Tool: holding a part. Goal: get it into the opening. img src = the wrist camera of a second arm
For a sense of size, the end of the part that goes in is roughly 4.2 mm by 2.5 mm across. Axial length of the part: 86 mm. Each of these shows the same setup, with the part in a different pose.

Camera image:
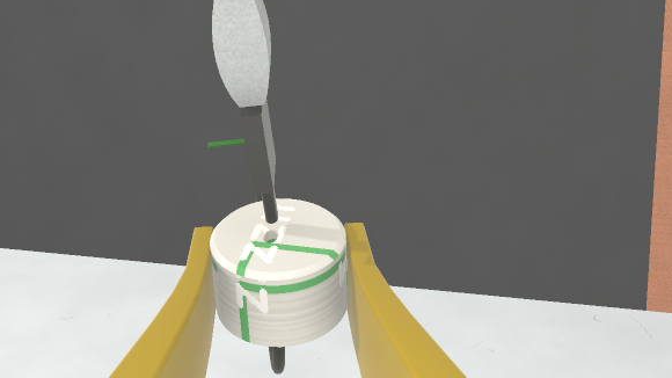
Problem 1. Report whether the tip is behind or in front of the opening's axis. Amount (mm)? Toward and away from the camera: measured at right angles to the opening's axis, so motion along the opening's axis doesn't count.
behind, 3 mm
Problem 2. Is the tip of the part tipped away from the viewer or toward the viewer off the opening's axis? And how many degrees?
away, 4°
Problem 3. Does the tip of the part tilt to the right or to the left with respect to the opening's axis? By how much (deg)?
right, 4°
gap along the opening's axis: 2 mm

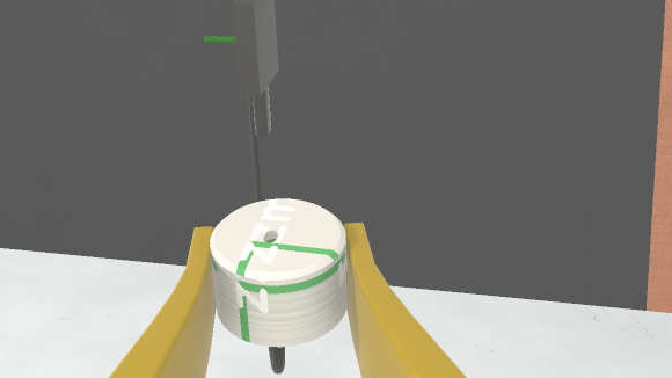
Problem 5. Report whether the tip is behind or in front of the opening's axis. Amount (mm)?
0 mm
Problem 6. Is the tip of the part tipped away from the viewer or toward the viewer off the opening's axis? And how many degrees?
0°
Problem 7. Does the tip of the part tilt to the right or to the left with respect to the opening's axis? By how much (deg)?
0°
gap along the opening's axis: 23 mm

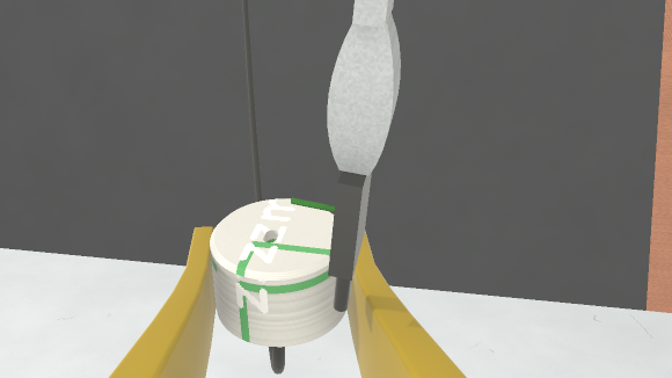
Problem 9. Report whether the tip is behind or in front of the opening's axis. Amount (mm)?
in front, 22 mm
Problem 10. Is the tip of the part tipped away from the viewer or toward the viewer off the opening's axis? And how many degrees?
away, 2°
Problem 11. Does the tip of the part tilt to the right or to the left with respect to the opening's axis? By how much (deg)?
left, 7°
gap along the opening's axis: 1 mm

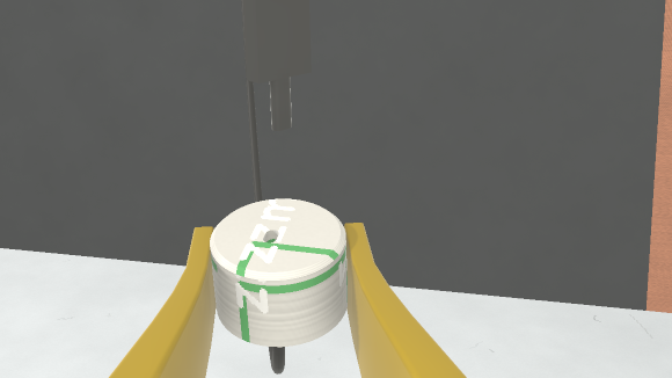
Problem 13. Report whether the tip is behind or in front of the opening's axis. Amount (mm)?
behind, 1 mm
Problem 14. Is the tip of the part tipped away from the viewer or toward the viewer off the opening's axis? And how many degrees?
toward, 9°
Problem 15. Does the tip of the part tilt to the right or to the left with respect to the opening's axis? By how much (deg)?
left, 1°
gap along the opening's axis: 23 mm

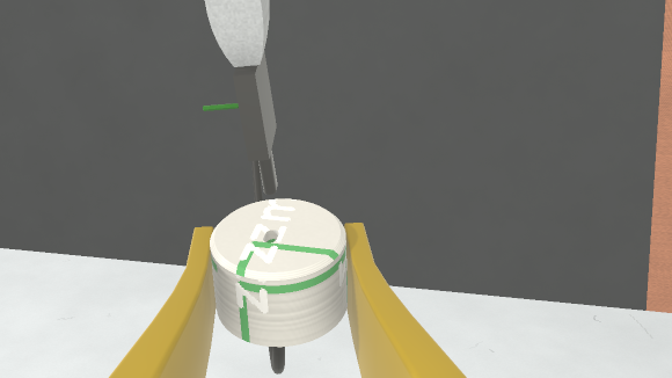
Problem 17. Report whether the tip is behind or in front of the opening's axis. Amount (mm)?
in front, 2 mm
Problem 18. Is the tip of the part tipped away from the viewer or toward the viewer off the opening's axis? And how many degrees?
away, 2°
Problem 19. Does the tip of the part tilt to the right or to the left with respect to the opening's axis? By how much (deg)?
right, 5°
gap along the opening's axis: 12 mm

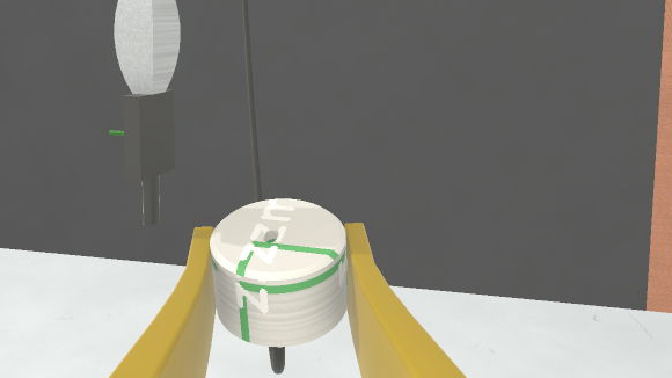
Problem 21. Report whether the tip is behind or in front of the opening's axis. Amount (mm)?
behind, 9 mm
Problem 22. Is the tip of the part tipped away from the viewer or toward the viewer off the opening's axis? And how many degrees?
toward, 16°
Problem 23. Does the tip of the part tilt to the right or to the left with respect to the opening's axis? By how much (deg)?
left, 5°
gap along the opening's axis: 1 mm

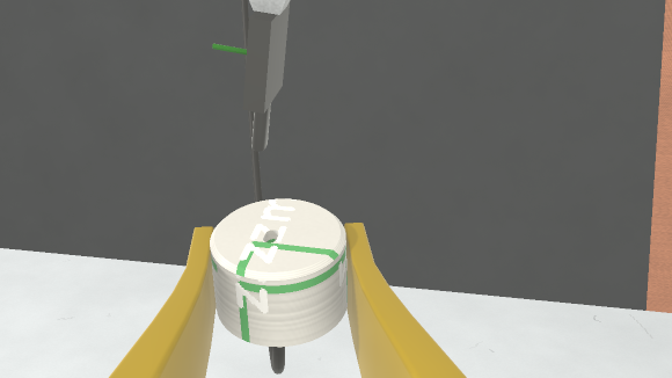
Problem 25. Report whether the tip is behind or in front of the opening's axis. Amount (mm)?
in front, 3 mm
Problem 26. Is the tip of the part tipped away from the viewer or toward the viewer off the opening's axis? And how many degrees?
away, 3°
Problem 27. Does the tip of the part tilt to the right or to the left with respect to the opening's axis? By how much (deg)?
left, 8°
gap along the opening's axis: 21 mm

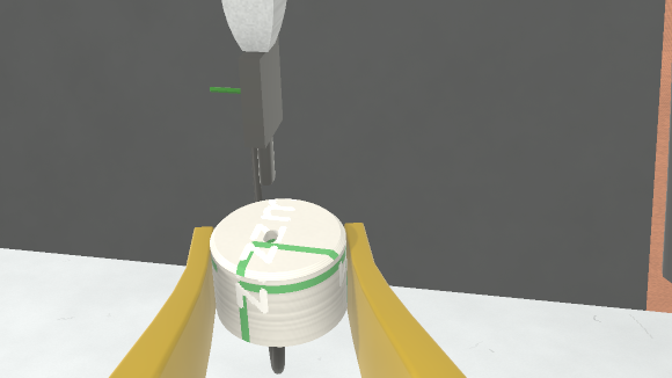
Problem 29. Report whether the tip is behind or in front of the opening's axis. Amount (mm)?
in front, 2 mm
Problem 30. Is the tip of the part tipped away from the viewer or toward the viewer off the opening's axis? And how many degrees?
0°
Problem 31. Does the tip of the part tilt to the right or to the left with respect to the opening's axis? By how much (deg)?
0°
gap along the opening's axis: 13 mm
